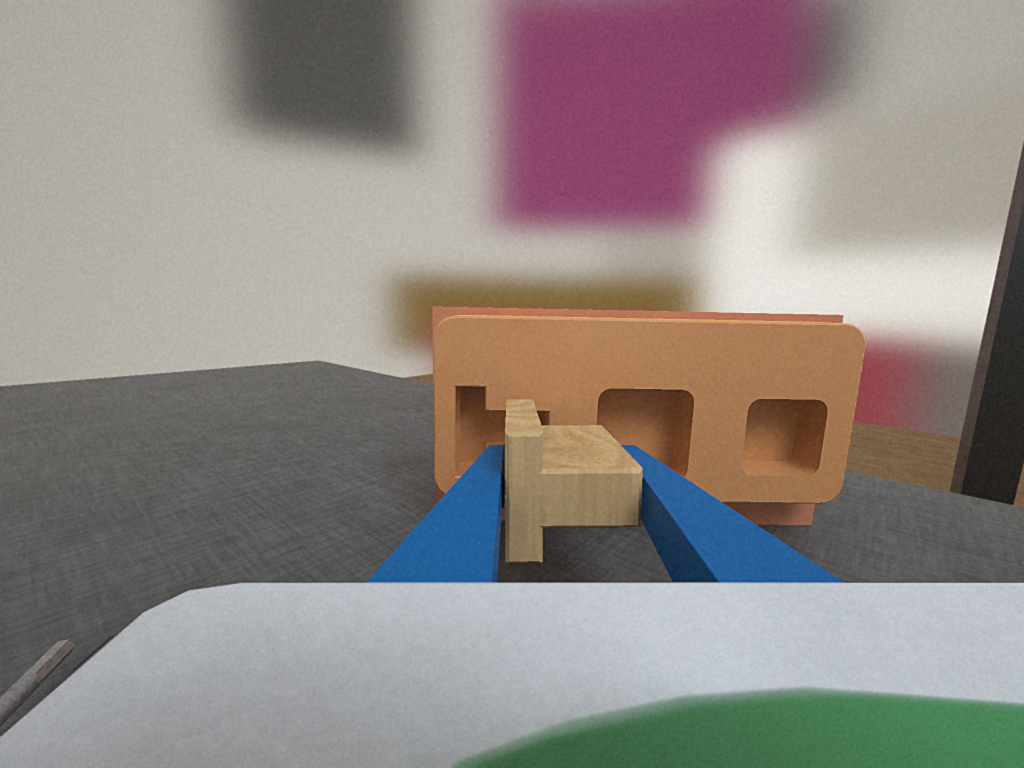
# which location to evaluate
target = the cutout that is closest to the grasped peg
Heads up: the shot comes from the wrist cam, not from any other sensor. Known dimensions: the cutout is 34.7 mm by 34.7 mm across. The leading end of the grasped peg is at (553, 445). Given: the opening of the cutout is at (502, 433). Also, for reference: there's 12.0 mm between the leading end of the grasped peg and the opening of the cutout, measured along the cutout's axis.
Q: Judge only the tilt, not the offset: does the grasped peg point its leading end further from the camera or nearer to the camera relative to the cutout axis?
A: Further
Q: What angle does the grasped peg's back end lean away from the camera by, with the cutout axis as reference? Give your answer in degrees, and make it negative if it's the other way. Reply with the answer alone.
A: -3
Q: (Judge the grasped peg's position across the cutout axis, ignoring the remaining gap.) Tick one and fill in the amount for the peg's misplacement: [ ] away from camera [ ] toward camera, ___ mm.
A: Away from camera, 3 mm
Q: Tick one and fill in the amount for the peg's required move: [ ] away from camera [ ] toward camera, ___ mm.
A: Toward camera, 3 mm
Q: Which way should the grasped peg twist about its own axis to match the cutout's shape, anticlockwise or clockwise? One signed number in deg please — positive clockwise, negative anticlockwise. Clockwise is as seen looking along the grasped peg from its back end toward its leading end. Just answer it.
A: 1
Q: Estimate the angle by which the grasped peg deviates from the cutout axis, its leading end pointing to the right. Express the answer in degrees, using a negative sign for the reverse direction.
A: -1
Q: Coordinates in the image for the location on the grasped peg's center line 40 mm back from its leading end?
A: (569, 486)
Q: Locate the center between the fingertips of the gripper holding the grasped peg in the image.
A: (561, 458)
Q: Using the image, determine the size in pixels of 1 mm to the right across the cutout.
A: 2.7
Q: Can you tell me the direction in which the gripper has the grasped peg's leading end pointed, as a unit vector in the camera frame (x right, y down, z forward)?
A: [-0.02, -0.13, 0.99]
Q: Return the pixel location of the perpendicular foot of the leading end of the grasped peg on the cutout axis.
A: (501, 443)
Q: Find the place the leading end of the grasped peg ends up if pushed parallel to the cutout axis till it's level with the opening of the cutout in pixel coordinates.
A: (550, 435)
